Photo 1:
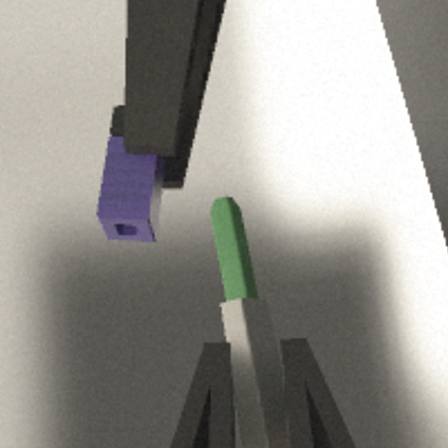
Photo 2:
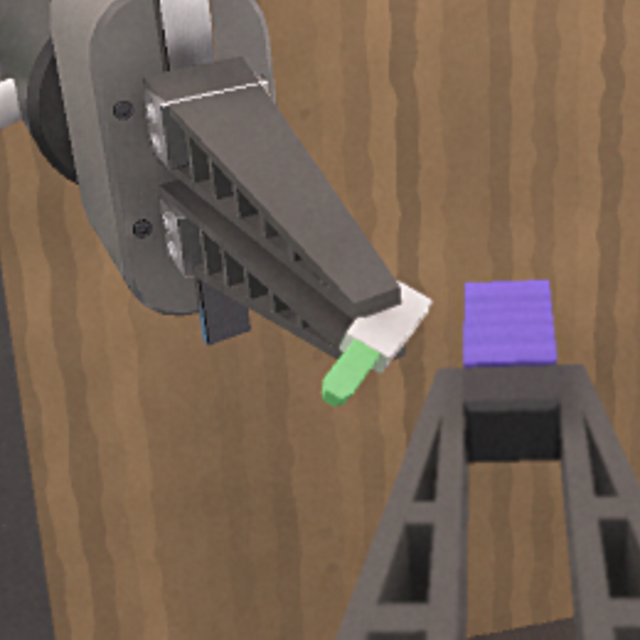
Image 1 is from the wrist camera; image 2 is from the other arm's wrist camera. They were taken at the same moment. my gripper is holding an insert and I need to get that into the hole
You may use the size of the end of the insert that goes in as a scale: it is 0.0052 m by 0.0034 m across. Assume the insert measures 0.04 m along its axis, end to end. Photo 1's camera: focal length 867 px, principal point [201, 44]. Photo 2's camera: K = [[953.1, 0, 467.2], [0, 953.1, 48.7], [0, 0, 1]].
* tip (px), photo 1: [224, 198]
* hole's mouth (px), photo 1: [126, 230]
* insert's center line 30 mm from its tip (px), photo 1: [263, 404]
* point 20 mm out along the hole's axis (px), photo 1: [112, 338]
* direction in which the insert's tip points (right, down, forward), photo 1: [-0.18, -0.91, 0.38]
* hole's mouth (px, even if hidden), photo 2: [508, 308]
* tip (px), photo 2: [331, 398]
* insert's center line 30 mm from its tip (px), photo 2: [389, 318]
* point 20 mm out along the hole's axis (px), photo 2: [505, 230]
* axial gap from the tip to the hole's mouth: 5.2 mm
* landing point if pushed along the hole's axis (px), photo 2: [325, 423]
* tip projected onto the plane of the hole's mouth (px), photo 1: [226, 168]
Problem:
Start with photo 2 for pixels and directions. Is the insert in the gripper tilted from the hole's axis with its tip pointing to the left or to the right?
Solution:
left
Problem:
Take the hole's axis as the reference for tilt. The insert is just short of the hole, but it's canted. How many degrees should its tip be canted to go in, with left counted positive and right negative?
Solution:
-14°
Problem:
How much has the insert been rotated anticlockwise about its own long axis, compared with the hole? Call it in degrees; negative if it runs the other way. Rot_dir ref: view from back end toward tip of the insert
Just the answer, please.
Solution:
+27
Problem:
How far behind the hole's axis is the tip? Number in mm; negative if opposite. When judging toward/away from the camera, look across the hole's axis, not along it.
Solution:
+24.2
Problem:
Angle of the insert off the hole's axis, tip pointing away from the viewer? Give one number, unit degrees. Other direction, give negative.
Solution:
-12
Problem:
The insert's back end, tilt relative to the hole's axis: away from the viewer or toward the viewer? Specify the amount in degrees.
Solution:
away, 12°
